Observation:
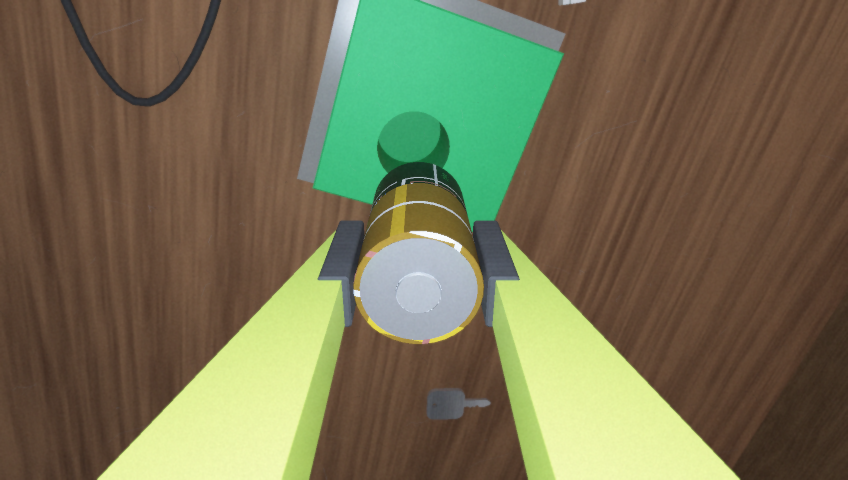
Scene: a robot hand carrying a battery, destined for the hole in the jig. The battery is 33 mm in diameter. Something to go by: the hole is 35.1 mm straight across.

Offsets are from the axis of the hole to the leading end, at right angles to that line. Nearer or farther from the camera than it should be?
farther

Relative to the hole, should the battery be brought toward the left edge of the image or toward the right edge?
It should be brought toward the right edge.

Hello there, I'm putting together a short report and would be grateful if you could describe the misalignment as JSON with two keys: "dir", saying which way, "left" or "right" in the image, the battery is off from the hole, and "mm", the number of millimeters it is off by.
{"dir": "left", "mm": 3.8}

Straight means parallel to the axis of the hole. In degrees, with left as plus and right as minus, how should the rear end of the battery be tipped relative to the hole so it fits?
-4°

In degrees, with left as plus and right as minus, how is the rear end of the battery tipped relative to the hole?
+4°

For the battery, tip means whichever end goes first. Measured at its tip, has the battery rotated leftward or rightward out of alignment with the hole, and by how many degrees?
Rightward, 4°
